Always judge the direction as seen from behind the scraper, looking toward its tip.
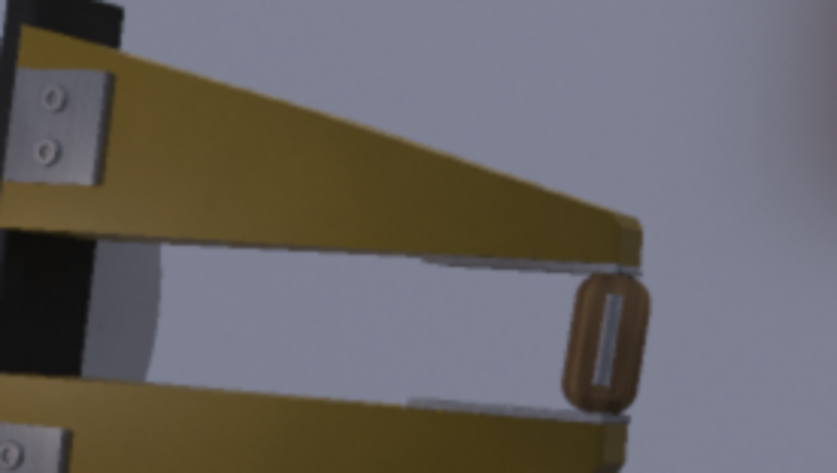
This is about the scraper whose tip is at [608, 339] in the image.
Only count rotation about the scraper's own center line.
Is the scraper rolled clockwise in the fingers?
No
